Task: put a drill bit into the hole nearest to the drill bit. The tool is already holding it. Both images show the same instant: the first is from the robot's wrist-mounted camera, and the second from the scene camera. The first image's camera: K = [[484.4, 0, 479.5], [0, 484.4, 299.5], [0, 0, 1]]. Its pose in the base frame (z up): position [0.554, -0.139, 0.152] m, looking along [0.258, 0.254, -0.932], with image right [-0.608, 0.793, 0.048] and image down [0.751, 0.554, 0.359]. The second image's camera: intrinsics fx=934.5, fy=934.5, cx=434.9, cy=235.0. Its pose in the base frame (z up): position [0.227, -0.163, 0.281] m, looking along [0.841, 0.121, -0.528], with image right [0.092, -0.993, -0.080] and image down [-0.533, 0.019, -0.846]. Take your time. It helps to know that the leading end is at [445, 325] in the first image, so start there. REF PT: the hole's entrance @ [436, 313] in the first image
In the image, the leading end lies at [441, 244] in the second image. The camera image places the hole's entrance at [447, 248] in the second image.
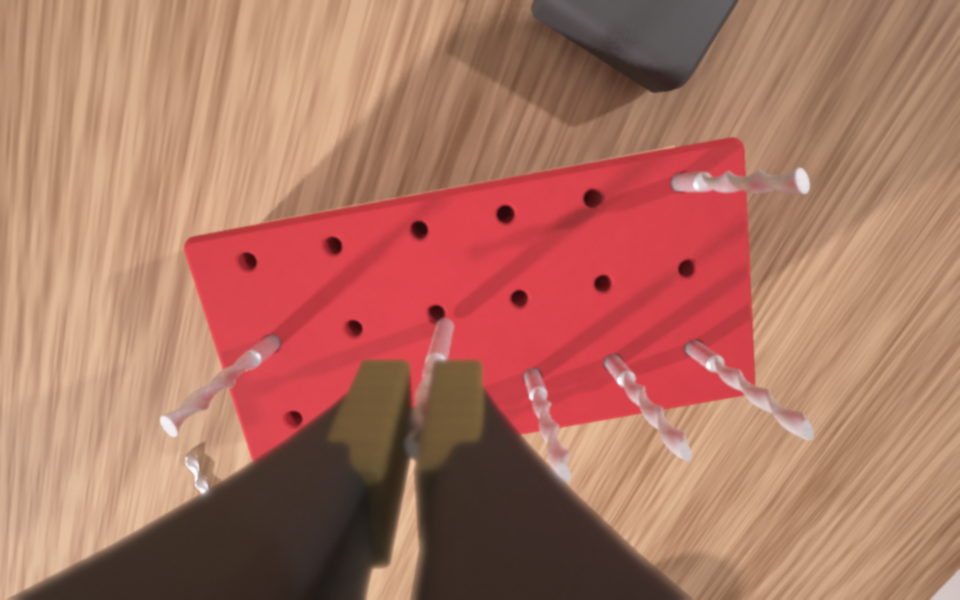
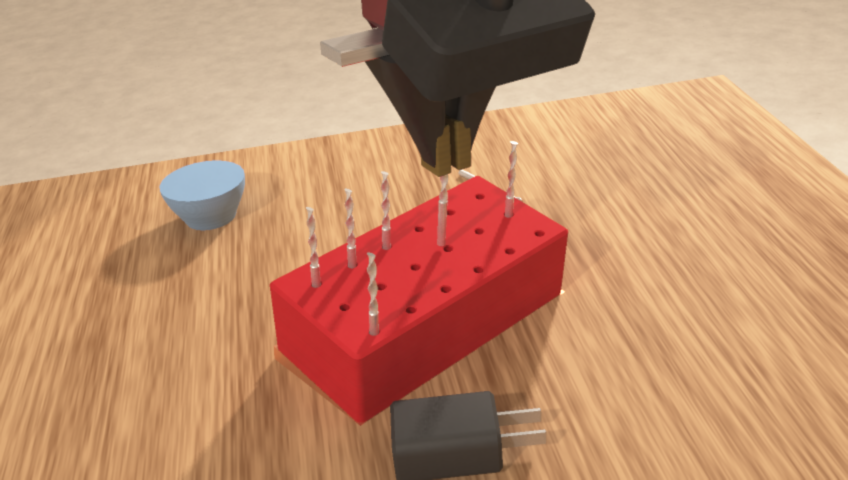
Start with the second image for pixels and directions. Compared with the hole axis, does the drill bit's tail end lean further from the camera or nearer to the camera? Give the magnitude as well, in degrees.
further, 1.2°
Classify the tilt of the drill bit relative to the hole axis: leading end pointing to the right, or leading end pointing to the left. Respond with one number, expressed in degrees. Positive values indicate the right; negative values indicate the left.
-1.1
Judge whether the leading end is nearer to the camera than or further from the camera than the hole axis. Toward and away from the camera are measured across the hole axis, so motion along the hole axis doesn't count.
further
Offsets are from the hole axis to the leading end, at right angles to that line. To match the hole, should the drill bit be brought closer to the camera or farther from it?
Closer
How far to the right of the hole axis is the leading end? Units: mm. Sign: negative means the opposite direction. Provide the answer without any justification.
-3.2
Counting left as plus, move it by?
-3.2 mm
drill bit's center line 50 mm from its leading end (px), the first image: [419, 430]
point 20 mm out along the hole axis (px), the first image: [430, 339]
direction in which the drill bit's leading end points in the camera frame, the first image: [0.00, -0.24, 0.97]
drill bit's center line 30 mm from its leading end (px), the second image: [443, 191]
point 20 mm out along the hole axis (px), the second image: [448, 214]
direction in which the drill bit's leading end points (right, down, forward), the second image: [-0.03, 0.80, 0.59]
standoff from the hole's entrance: 1.8 mm
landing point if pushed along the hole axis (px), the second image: [441, 247]
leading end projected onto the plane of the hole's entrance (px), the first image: [445, 323]
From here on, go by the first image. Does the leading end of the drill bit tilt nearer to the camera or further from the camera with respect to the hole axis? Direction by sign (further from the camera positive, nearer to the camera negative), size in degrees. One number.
-0.7
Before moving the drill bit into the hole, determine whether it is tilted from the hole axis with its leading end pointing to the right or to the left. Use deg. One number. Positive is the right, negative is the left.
+1.5
